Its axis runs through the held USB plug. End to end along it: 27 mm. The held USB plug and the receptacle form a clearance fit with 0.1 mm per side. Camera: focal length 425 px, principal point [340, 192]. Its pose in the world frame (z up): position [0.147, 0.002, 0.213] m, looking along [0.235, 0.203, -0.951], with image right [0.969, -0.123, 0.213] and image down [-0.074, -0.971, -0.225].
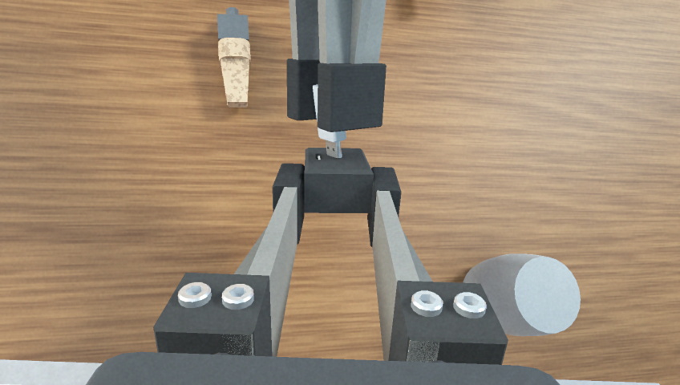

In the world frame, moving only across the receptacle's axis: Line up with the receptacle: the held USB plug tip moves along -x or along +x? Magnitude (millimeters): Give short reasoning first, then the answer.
Move right ≈ -5.8 mm, along [0.97, -0.14, 0.18]
Move to the far side ≈ 0.7 mm, along [0.22, 0.53, -0.82]
x: -5.8 × 0.97 + 0.7 × 0.22 = -5.5 mm
Final answer: 5.5 mm -x
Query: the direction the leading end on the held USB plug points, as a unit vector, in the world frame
[0.12, -0.83, -0.55]
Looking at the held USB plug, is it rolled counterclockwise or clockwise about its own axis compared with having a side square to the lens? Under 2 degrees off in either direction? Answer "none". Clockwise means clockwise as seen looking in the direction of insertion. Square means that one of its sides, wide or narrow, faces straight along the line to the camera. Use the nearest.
Counterclockwise
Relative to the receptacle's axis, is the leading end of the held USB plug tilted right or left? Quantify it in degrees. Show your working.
Leading end at [334, 156]
10 mm back along its center line: [331, 130]
If it were straight, that would be at [335, 130]
The difference has a component of 3.7 px left
At about 2.68 px/mm, that's 3.7 / 2.68 = 1.4 mm
Its tail end leans asin(1.4 / 10) = 8° that way, so its leading end points right
Final answer: 8 degrees right
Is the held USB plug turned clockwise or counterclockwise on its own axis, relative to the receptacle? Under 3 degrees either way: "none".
Counterclockwise
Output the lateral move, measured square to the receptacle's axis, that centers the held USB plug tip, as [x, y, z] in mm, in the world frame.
[-5.5, 1.2, -1.6]
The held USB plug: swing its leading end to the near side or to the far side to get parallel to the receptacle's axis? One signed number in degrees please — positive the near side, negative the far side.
+2
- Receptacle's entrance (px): [319, 156]
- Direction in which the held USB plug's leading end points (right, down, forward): [0.10, 0.92, 0.38]
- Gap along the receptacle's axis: 0.4 mm
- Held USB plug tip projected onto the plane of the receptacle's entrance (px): [334, 157]
